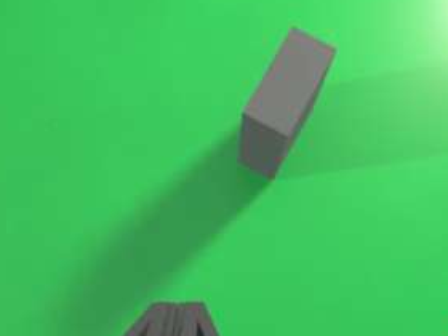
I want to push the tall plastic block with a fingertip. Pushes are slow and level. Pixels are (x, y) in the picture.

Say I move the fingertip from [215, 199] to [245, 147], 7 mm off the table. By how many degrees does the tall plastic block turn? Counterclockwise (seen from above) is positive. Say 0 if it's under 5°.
-11
